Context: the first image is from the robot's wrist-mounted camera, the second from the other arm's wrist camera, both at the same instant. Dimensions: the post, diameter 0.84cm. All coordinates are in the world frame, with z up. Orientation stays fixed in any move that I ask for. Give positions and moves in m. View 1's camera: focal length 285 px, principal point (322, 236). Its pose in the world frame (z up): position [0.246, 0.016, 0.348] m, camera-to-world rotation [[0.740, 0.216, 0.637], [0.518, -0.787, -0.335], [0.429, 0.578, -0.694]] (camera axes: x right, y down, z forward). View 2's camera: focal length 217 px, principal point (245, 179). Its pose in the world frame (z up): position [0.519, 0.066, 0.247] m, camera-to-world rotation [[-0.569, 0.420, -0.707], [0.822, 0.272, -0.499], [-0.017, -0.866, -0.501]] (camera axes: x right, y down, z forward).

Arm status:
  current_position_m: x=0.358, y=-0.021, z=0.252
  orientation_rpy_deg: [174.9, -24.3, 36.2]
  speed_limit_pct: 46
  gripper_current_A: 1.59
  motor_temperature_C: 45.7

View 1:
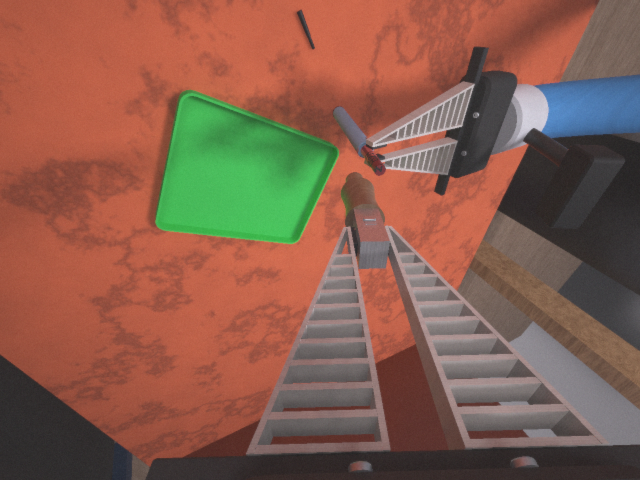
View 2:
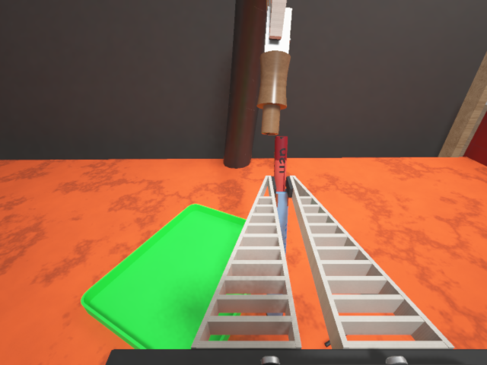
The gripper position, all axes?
x=0.358, y=-0.021, z=0.252
